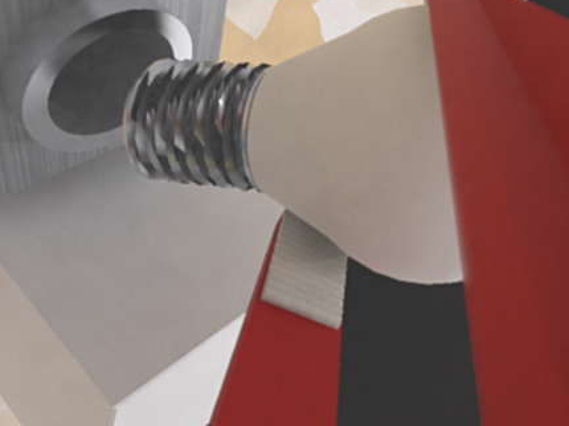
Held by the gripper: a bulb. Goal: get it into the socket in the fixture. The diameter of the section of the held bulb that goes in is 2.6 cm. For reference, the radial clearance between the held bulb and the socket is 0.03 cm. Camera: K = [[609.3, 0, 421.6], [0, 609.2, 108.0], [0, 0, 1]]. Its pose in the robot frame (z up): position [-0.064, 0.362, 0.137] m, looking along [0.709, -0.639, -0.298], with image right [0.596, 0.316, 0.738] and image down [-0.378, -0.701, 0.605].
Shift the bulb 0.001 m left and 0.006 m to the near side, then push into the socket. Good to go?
No. Swing the bulb's back end 34° left and 9° to the far side, pivoting on its leading end. Then make that move, and slide it straight in.
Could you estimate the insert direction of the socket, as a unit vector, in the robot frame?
[0.00, 0.00, -1.00]
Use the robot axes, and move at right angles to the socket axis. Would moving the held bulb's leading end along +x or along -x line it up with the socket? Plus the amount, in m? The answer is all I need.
-x, 0.004 m
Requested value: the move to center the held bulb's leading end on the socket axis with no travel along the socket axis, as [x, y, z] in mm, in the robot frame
[-4.2, 4.9, 0.0]
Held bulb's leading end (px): x=160, y=118
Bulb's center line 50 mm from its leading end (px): x=395, y=139
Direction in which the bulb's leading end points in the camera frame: [-0.98, -0.07, 0.19]
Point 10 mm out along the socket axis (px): x=145, y=113
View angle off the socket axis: 52°
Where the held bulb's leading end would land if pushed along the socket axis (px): x=135, y=93
